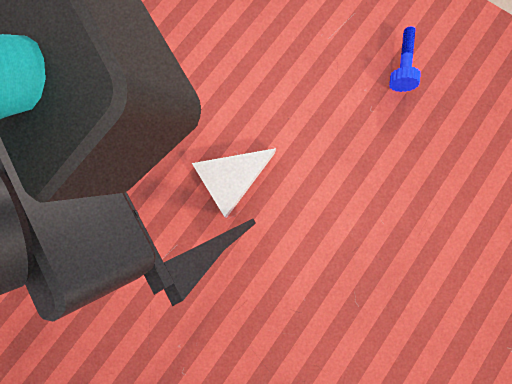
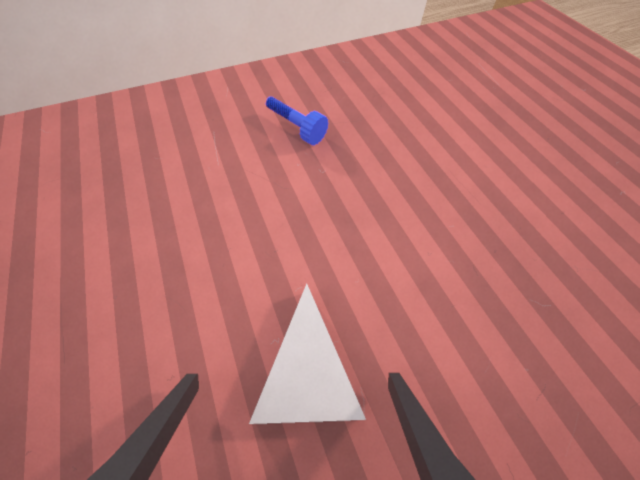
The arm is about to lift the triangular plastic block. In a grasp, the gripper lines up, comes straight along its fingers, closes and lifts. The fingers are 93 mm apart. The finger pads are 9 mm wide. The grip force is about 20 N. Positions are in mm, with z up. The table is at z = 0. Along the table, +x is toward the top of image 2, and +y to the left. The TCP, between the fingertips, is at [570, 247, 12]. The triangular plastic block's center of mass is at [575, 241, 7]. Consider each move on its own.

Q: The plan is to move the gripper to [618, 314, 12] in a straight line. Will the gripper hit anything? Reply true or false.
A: true

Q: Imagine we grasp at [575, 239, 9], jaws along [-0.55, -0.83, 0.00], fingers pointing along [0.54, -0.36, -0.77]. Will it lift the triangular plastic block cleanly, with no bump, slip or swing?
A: Yes.

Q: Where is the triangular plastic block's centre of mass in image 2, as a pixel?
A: [307, 370]

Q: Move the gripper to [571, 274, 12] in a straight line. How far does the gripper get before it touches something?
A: About 17 mm
